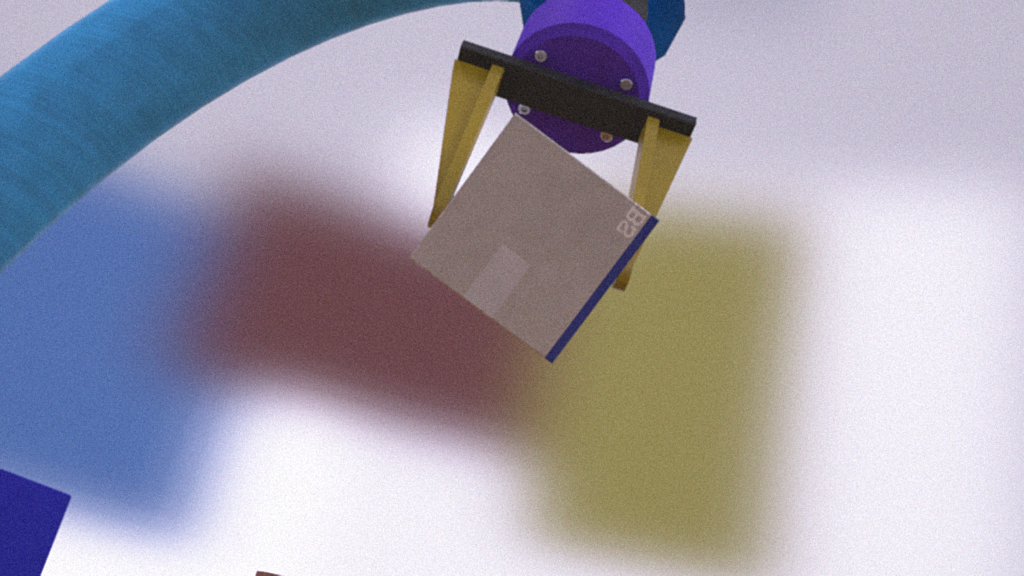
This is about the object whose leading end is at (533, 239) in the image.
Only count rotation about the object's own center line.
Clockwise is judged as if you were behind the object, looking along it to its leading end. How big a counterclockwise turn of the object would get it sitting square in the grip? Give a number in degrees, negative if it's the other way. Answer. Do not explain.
-18
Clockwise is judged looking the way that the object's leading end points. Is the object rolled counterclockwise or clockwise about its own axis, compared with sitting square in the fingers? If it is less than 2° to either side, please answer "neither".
counterclockwise
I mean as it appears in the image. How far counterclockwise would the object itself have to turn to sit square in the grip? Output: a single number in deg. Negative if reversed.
18
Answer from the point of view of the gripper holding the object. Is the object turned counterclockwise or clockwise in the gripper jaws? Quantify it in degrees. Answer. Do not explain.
18° counterclockwise
